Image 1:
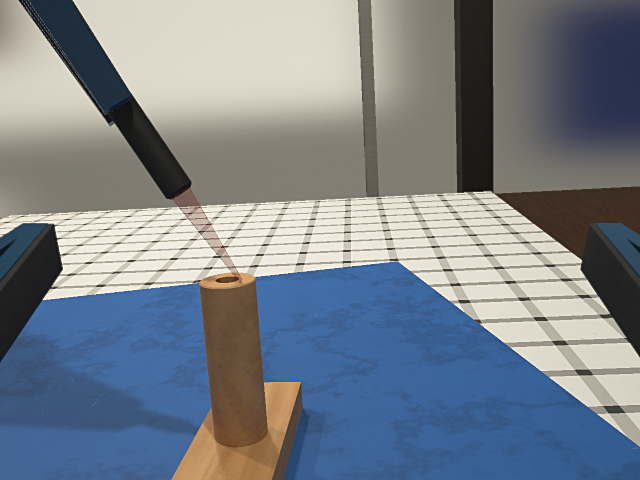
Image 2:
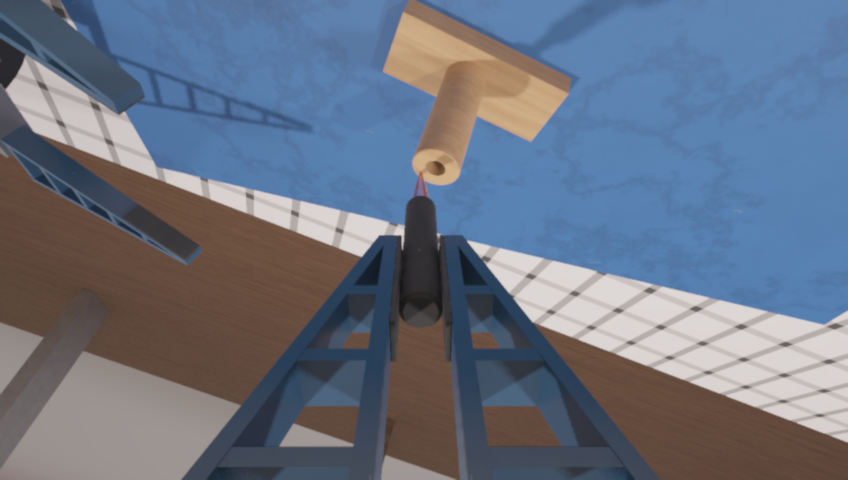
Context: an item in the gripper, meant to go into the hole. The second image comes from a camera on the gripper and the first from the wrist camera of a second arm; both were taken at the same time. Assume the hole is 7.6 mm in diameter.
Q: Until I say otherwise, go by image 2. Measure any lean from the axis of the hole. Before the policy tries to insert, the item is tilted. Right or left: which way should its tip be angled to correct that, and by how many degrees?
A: Right, 7 degrees
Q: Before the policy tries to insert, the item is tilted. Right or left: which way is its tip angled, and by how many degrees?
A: Left, 7 degrees
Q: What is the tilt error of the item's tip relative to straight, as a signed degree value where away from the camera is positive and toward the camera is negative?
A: +30°
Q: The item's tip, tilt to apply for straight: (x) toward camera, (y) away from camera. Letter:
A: x
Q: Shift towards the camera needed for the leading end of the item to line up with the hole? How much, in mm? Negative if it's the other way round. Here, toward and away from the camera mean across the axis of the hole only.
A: +4.8
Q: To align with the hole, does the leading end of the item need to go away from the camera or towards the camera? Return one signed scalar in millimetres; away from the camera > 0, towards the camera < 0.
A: -4.8
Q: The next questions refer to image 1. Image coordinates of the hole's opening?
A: [227, 279]
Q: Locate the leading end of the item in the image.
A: [241, 281]
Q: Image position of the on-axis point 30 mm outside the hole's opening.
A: [218, 186]
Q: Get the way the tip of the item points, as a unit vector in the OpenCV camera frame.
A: [0.55, 0.83, 0.07]
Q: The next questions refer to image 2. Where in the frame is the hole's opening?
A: [435, 168]
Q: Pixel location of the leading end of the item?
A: [420, 173]
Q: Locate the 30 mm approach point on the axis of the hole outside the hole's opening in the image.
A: [414, 232]
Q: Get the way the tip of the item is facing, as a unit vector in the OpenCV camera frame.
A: [0.00, -0.45, 0.89]
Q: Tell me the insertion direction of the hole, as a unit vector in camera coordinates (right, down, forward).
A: [0.25, -0.79, 0.56]
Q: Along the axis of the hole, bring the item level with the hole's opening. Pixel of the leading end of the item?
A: [421, 172]
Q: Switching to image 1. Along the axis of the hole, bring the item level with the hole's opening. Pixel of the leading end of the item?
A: [241, 282]
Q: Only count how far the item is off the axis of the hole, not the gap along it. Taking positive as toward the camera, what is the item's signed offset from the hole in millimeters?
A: +5.1 mm
